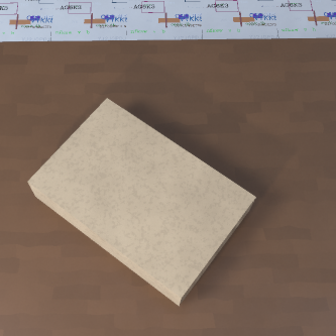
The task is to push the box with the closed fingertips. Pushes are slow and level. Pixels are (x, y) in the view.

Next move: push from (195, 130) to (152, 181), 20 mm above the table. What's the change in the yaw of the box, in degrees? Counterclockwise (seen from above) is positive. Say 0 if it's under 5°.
0
